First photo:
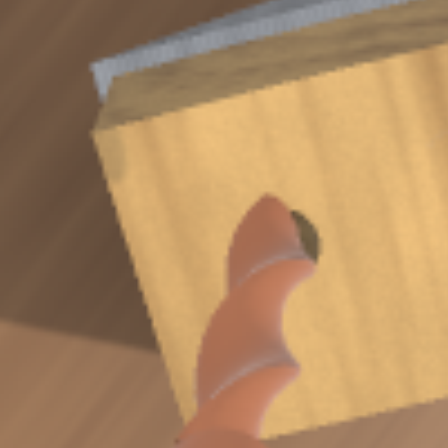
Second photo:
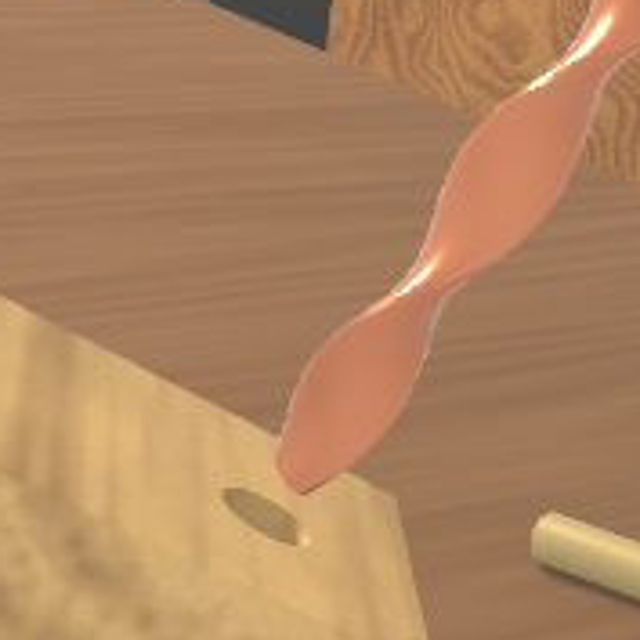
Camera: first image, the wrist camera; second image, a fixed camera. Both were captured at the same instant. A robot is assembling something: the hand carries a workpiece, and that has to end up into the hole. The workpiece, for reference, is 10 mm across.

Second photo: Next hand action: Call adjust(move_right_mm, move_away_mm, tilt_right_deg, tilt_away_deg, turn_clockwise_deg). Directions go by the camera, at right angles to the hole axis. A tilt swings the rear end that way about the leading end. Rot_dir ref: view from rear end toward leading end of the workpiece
adjust(0.0, 4.5, -5, 0, 0)
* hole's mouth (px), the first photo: [278, 246]
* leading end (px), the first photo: [278, 232]
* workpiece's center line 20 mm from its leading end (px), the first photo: [263, 302]
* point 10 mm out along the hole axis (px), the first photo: [279, 279]
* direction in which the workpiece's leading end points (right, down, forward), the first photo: [0.14, -0.41, 0.90]
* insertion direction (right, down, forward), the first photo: [0.05, -0.41, 0.91]
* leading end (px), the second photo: [293, 472]
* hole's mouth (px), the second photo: [266, 516]
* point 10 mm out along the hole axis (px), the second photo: [315, 434]
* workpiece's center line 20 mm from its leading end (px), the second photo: [412, 307]
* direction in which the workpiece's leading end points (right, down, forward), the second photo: [-0.56, 0.72, 0.41]
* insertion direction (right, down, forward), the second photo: [-0.48, 0.77, 0.42]
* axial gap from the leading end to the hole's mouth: 7 mm
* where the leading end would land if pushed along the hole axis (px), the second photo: [259, 529]
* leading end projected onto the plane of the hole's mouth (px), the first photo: [278, 212]
